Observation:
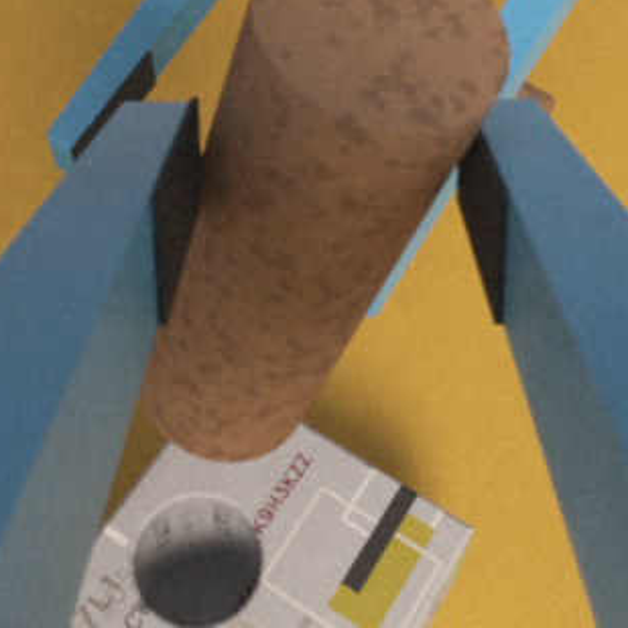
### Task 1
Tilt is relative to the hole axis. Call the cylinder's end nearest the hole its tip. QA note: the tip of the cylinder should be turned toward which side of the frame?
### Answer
Right
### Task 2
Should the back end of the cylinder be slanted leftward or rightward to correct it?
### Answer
It should be slanted leftward.
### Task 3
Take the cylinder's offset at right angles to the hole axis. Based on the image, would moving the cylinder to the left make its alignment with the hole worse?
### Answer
No
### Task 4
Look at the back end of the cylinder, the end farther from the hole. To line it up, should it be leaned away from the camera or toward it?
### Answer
Away
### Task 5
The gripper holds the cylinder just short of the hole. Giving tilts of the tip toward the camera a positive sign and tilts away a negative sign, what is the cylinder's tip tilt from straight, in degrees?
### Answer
-3°
